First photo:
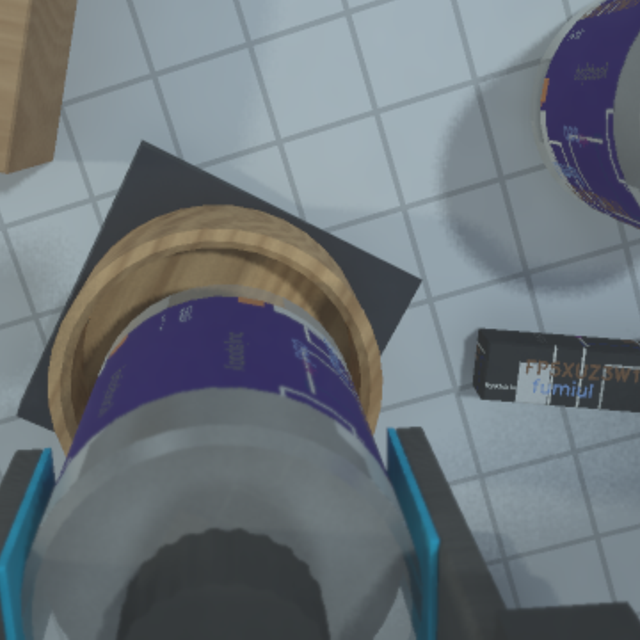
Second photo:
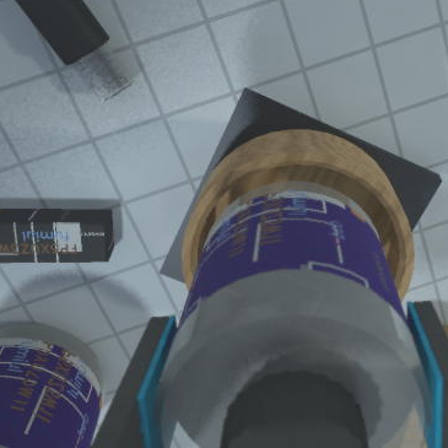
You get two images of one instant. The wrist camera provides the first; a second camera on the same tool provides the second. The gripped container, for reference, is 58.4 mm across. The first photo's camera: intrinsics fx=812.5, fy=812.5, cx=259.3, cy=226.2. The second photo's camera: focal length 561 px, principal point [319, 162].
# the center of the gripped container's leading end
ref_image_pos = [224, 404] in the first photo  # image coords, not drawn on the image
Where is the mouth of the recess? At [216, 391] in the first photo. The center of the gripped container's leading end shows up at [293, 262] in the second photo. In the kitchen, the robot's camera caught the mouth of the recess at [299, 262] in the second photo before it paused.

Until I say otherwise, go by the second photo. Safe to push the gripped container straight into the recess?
Yes. It's lined up and straight, so slide it straight in.

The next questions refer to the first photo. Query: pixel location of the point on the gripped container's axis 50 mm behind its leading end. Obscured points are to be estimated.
[224, 530]

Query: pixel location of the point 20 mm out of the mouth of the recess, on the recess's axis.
[215, 431]

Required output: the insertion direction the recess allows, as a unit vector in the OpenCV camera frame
[-0.04, -0.21, 0.98]

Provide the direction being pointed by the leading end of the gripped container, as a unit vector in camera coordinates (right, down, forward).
[-0.04, -0.21, 0.98]

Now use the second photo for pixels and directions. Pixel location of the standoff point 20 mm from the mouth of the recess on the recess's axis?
[299, 295]

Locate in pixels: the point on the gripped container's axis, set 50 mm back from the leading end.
[294, 361]

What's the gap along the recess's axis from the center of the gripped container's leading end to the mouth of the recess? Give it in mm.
2.9 mm

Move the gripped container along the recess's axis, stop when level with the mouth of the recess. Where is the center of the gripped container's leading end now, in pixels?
[293, 258]

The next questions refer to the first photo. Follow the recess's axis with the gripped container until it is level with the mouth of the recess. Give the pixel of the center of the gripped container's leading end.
[224, 398]
